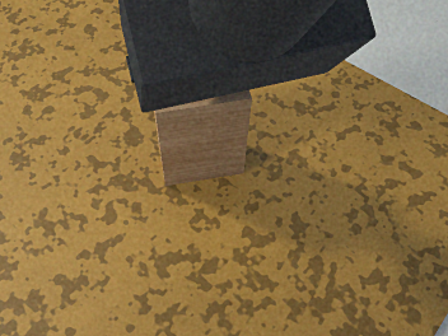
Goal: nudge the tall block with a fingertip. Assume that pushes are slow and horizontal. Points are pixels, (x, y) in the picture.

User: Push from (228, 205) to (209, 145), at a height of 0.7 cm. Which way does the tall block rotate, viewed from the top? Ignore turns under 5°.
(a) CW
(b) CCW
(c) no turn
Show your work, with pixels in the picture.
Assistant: In the picture, it goes mostly up.
The center of mass is at (200, 128). Projected to the push's height, it's at (200, 157).
The push's line passes right of the center of mass.
Pushing up, right of the center of mass, turns it counterclockwise.
Answer: b
